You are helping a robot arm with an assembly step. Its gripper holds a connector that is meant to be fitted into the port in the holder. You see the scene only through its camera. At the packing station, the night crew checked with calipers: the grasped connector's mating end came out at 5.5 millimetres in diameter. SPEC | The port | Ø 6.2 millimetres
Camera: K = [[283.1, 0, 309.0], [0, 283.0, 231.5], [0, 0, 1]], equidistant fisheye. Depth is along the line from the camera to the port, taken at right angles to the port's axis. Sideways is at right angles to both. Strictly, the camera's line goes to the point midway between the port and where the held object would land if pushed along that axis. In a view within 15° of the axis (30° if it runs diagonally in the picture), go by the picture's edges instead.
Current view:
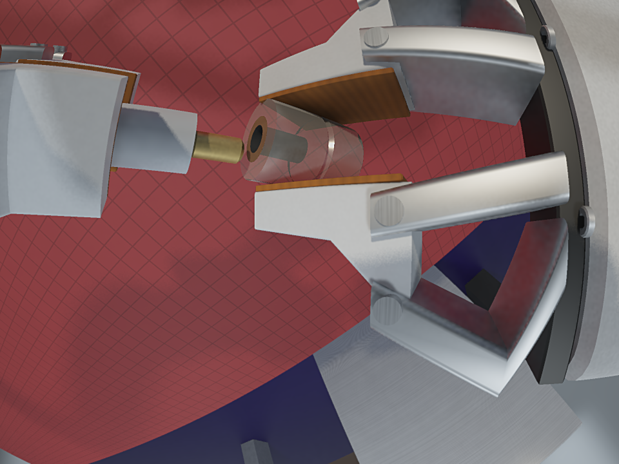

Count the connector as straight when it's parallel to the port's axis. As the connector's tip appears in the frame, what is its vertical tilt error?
Tip tilted up

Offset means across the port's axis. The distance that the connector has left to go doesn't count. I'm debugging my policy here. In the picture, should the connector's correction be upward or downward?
Upward

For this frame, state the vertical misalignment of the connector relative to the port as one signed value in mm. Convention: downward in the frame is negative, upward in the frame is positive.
-3.3 mm

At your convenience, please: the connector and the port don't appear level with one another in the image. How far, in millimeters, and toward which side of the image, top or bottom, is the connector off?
Toward the bottom, 3.3 mm
